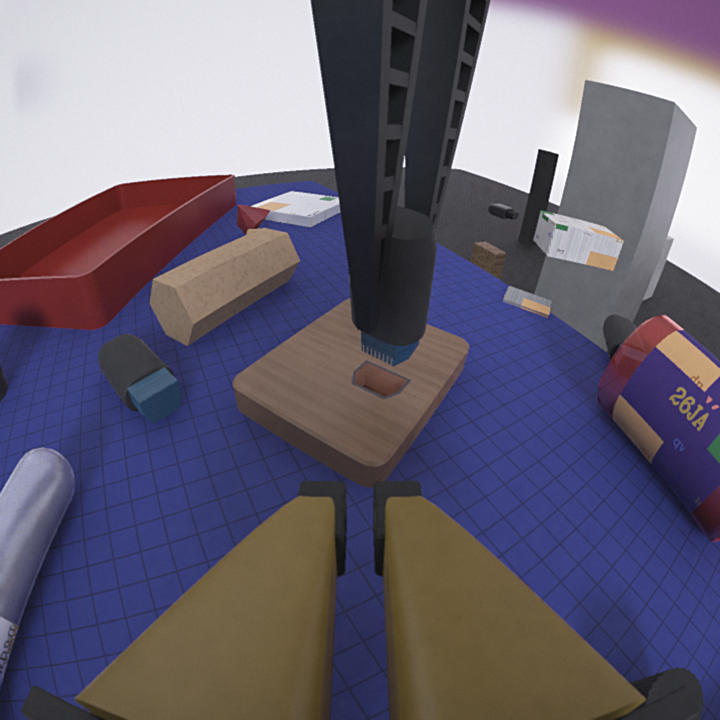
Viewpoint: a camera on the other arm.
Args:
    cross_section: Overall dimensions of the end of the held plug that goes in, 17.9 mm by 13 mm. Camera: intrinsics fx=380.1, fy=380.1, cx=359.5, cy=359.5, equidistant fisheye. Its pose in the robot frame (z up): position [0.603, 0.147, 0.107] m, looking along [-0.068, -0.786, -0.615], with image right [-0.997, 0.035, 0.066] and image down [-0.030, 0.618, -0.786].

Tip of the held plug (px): (387, 346)
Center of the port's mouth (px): (378, 380)
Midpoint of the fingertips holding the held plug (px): (390, 309)
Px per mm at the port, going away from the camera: 1.7
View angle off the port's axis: 49 degrees
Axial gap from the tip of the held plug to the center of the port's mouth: 19 mm
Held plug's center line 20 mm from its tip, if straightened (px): (394, 294)
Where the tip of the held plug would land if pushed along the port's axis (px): (381, 386)
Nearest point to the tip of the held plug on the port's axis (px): (383, 340)

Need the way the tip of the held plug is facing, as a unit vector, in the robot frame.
[-0.10, -0.24, -0.97]

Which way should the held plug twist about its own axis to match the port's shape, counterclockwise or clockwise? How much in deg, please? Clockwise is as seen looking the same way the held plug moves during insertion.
0 degrees

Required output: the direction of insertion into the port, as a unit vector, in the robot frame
[0.00, 0.00, -1.00]

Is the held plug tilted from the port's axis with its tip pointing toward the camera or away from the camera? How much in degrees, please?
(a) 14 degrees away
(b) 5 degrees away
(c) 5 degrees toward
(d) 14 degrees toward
a

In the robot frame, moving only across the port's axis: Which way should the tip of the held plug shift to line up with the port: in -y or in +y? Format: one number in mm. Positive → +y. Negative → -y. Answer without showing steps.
-4

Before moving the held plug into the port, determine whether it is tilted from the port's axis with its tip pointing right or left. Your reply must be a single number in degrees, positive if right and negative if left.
3

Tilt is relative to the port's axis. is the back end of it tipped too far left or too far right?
left

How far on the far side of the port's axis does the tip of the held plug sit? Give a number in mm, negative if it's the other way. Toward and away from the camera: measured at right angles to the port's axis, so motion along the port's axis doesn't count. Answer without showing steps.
-3

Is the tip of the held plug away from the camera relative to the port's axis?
No
